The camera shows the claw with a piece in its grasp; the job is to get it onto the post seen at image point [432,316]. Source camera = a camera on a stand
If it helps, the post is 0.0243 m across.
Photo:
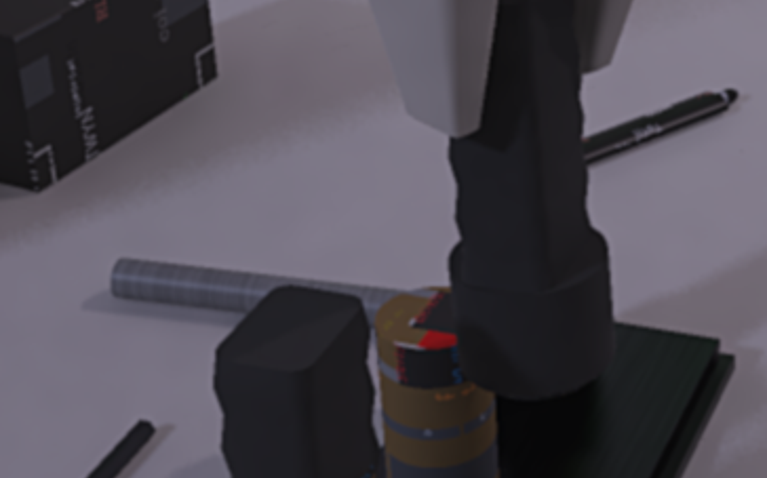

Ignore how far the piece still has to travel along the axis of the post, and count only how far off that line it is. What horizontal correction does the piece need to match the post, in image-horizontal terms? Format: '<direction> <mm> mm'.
left 21 mm
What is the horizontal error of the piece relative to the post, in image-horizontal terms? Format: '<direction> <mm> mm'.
right 21 mm
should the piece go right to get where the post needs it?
no
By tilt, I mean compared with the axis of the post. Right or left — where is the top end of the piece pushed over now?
It is pushed over to the left.
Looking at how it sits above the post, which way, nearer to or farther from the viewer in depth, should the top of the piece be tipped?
Toward the viewer
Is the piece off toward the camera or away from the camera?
toward the camera
